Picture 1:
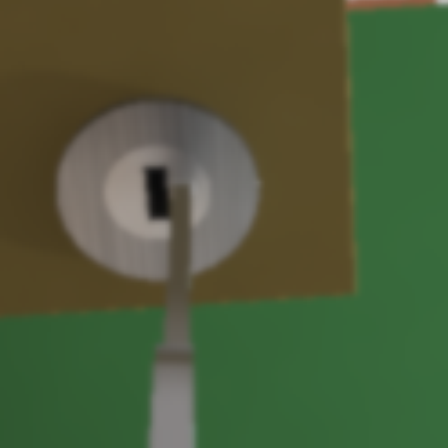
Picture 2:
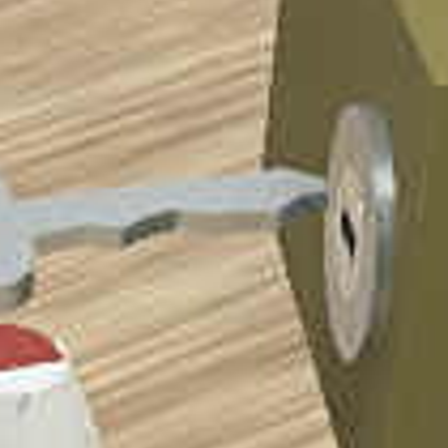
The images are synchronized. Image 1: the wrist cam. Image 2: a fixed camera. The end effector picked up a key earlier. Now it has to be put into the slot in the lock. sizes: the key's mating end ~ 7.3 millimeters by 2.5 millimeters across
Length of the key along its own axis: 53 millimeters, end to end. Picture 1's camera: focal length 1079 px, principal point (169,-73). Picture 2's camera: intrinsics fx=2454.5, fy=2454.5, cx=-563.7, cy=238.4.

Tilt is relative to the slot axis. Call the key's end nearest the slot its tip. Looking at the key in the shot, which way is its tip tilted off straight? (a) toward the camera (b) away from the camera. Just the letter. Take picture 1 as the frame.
a

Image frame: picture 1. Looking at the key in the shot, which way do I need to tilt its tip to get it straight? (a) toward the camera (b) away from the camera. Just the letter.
b

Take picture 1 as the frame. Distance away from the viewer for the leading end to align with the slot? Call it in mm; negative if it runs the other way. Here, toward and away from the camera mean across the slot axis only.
2.1

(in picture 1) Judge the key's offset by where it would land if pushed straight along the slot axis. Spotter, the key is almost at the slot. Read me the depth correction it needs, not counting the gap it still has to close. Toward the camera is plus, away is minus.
-2.1 mm

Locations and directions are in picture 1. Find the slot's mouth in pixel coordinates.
(157,193)

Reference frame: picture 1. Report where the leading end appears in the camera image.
(182,188)

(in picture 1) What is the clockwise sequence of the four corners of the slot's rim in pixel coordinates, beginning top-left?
(142,166), (166,164), (171,219), (148,221)

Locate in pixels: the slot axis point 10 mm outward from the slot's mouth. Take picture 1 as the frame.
(155,239)

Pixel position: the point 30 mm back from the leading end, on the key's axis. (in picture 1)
(175,398)

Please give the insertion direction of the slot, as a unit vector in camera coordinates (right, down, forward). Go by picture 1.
[0.01, -0.30, 0.95]

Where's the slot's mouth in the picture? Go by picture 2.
(348,232)

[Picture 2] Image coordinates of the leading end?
(325,194)

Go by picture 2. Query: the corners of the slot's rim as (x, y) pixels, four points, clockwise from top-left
(343,200), (357,238), (353,265), (340,227)

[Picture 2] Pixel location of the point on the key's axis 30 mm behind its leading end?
(21,230)

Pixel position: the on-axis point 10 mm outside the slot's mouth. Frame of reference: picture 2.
(242,231)

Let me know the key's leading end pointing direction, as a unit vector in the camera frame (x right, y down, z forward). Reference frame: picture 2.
[0.99, -0.12, -0.02]

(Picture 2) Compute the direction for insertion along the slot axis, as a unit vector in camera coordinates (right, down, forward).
[0.99, 0.01, -0.17]

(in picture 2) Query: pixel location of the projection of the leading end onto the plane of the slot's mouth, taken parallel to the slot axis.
(349,194)

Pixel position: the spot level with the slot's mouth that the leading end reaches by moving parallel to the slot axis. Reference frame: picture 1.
(182,178)

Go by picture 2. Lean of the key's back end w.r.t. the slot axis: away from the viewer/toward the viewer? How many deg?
toward, 9°

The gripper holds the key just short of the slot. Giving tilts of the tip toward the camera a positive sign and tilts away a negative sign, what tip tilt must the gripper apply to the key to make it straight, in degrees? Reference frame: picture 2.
+9°

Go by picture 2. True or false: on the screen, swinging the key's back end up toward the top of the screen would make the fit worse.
False

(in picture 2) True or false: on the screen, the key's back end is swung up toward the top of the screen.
False
